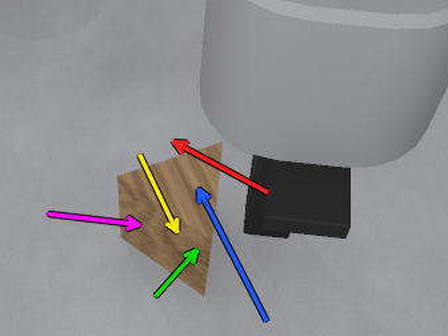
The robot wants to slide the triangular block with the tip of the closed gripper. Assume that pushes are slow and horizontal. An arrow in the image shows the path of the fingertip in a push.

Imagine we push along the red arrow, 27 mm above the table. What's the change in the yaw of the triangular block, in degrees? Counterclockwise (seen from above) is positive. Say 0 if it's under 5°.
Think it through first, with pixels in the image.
The push goes from (266, 191) to (174, 142).
In the image, it goes mostly left.
The center of mass is at (181, 217). Projected to the push's height, it's at (182, 206).
The push's line passes above the center of mass.
Pushing left, above the center of mass, turns it counterclockwise.
Answer: 51
